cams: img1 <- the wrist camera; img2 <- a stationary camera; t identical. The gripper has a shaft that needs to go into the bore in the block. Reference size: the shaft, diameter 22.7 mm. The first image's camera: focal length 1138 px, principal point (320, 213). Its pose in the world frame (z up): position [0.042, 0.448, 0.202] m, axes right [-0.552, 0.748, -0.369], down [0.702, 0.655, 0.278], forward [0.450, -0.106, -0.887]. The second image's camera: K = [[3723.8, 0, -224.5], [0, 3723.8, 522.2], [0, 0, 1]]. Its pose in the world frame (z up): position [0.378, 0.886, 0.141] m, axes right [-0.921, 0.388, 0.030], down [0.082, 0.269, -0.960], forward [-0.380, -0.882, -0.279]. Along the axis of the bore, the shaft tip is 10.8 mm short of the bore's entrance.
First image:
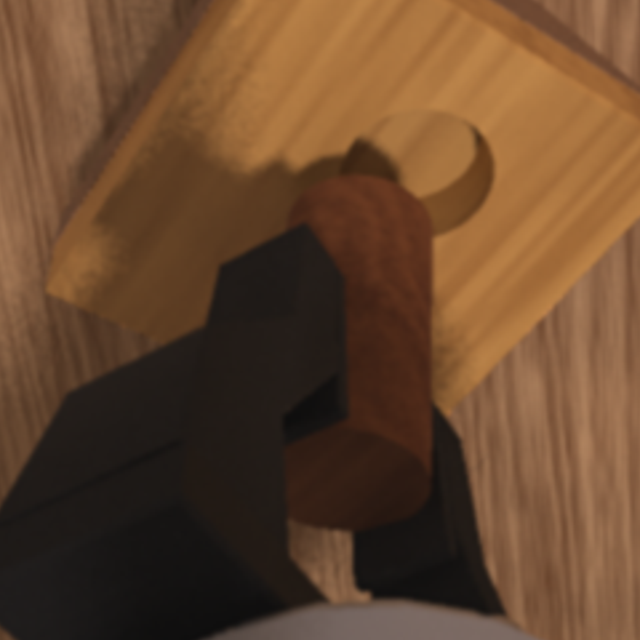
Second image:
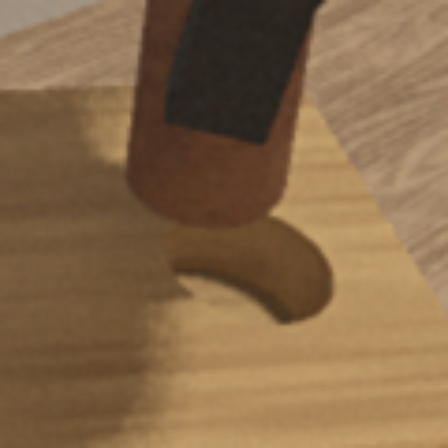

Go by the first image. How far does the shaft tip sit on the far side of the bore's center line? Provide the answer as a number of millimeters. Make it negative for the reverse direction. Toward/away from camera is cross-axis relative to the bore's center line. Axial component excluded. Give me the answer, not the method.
0.4

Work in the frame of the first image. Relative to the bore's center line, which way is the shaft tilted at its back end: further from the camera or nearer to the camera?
Further

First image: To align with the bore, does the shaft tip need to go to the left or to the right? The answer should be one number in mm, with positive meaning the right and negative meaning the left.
10.5

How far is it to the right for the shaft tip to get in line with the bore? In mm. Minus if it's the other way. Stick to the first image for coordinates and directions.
10.5
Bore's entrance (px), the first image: (416, 177)
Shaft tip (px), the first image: (359, 230)
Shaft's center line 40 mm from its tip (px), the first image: (342, 444)
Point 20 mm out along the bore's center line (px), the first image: (434, 251)
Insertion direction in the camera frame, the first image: [-0.06, -0.57, 0.82]
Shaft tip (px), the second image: (205, 175)
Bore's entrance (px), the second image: (249, 263)
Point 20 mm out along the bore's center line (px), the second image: (294, 156)
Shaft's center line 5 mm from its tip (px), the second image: (209, 147)
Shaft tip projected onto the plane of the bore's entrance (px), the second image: (182, 232)
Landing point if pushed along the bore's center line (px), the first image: (353, 191)
